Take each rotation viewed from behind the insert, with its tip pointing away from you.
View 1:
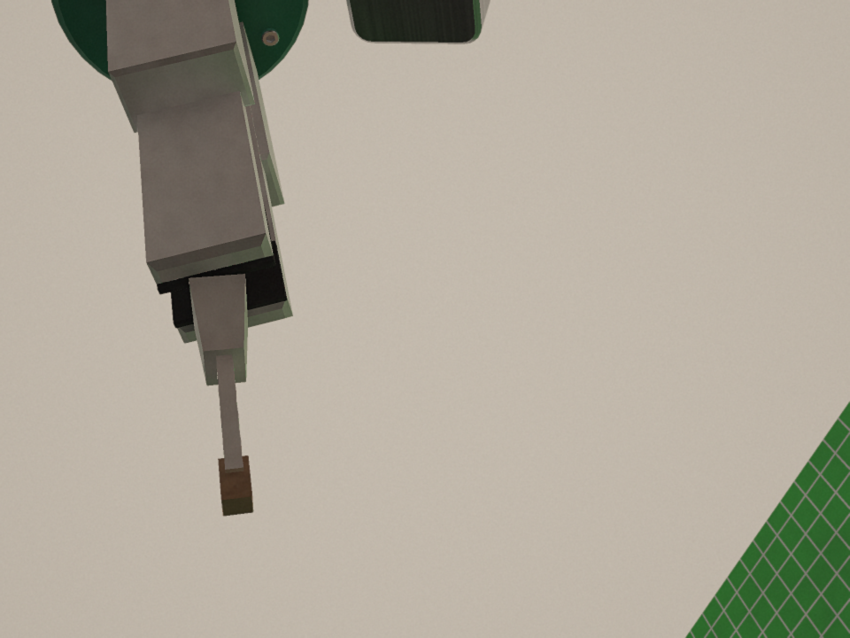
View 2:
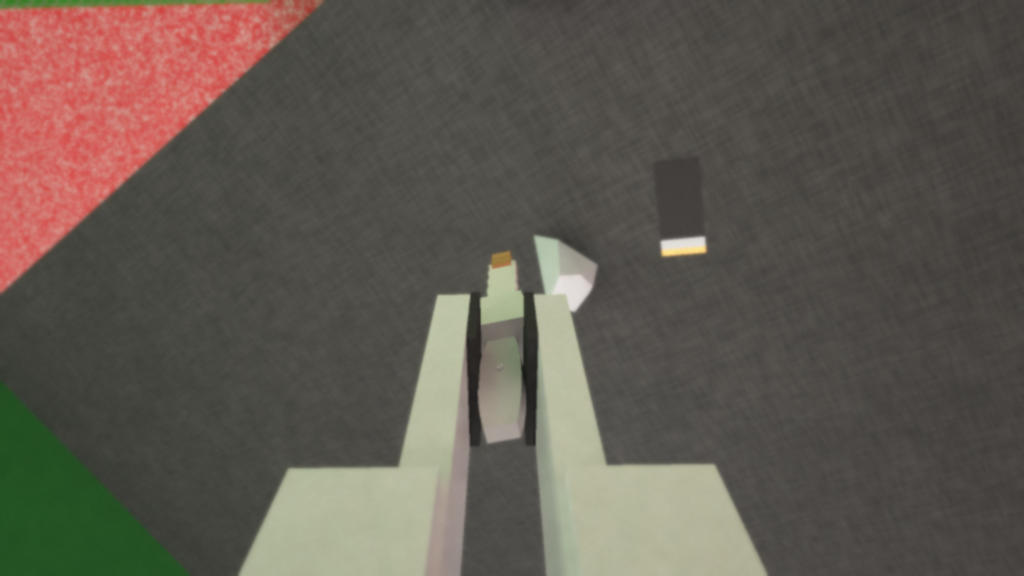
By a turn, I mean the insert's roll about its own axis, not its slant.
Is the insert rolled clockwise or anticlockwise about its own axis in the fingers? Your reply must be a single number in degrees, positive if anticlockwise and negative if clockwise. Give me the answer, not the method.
12
